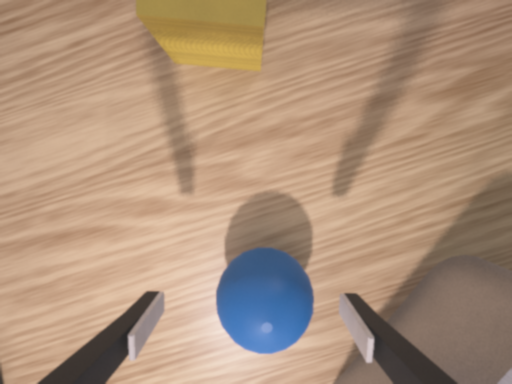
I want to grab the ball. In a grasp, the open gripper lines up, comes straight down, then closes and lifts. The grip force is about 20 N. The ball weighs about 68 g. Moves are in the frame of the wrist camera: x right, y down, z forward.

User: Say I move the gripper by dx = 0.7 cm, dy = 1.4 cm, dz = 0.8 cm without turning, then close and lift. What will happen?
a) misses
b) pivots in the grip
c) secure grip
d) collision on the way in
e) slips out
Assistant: e
